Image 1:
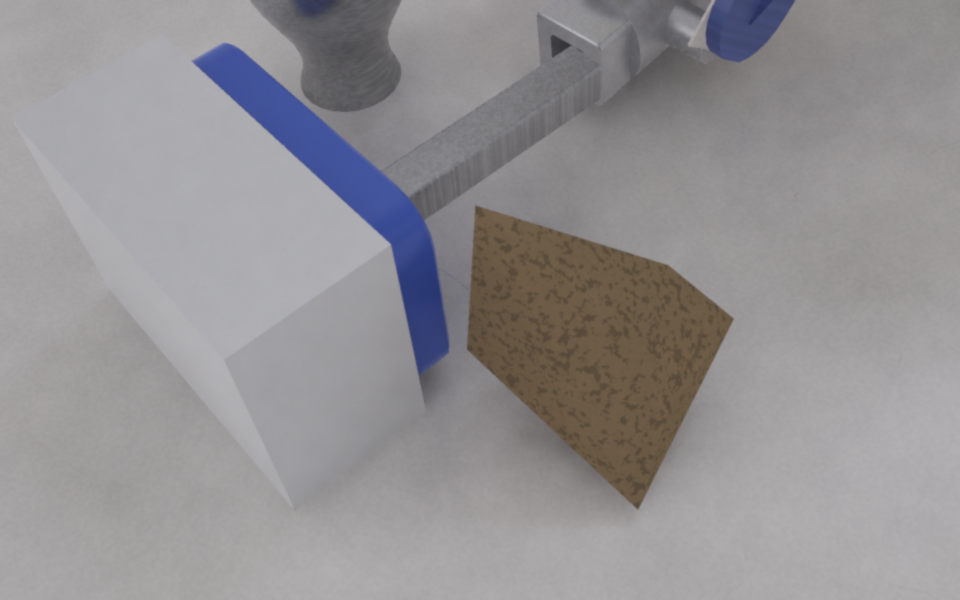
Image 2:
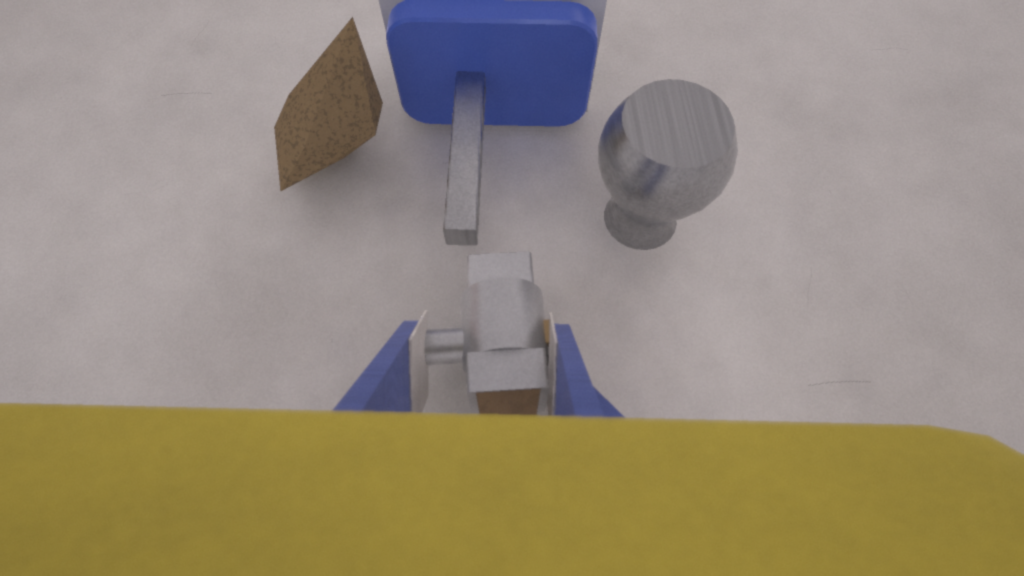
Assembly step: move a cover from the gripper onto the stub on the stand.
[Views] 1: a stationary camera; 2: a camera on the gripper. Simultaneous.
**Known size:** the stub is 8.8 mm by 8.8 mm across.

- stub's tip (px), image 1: [585, 72]
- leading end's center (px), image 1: [568, 60]
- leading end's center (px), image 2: [499, 268]
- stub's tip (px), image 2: [460, 237]
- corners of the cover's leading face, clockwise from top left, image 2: [466, 254], [531, 250], [529, 280], [470, 284]
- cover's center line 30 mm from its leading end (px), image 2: [506, 372]
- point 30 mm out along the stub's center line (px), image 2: [453, 344]
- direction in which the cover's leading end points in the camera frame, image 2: [-0.06, -0.88, 0.47]
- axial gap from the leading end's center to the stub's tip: 5 mm
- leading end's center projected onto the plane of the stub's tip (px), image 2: [500, 250]
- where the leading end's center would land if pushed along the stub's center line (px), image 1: [549, 73]
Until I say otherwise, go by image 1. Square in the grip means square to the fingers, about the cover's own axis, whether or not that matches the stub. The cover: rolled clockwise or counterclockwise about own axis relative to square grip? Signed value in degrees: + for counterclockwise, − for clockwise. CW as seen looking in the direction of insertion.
0
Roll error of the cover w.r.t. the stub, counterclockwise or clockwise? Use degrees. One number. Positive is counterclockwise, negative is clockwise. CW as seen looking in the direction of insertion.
0
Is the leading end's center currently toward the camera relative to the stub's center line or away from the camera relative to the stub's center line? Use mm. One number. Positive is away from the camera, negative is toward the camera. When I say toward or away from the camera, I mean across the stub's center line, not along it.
12
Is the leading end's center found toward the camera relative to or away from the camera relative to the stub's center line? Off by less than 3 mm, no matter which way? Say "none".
away
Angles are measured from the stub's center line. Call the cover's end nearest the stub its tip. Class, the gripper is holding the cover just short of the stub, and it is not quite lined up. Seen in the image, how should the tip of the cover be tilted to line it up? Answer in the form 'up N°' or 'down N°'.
up 6°
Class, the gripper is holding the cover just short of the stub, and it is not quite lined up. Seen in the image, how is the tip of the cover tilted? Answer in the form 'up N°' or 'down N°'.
down 6°
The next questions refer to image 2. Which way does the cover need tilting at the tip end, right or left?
Right
